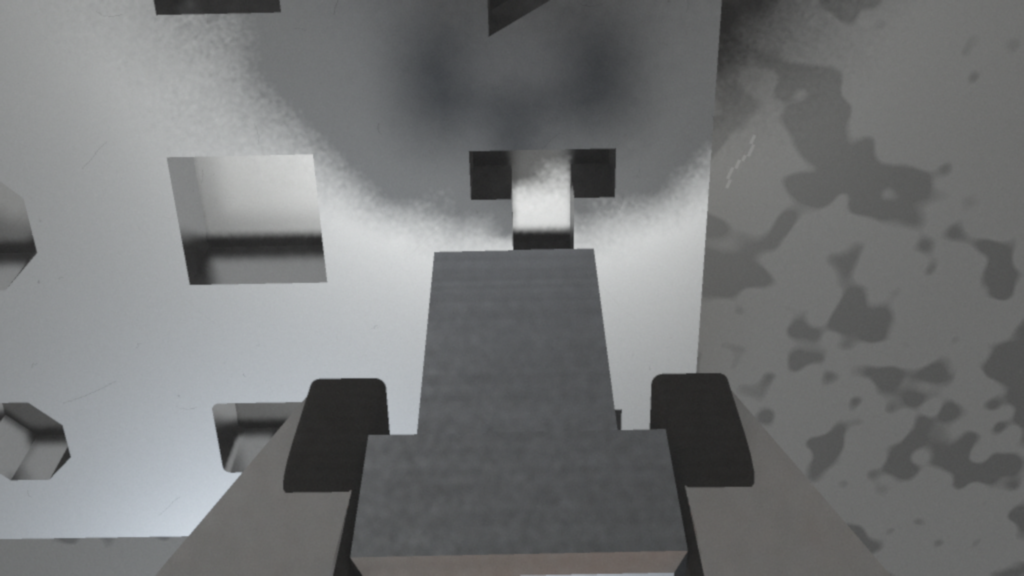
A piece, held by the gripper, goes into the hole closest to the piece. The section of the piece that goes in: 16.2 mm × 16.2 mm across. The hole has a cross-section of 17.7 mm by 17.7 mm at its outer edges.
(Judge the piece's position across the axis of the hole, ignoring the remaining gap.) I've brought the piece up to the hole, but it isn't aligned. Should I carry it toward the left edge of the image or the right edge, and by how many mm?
The right edge, 3.5 mm
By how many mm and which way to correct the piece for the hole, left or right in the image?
3.5 mm right
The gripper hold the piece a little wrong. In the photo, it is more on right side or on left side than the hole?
Left side
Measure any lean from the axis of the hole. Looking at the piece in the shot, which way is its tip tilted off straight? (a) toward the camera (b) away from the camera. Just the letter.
a
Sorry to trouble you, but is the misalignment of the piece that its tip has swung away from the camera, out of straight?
No
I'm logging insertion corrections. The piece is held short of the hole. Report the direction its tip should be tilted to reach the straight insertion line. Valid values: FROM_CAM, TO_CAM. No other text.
FROM_CAM
